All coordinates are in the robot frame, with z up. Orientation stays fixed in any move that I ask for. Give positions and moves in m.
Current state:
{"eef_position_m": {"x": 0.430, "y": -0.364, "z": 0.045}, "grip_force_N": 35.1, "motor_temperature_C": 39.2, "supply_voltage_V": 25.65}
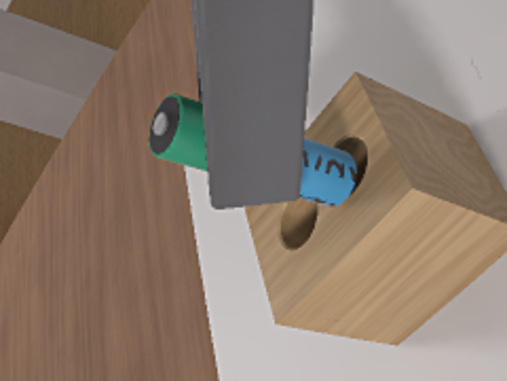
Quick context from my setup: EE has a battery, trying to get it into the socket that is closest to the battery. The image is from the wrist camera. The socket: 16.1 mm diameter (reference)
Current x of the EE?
0.430

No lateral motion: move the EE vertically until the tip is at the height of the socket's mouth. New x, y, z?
{"x": 0.430, "y": -0.364, "z": 0.043}

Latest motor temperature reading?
39.2 C
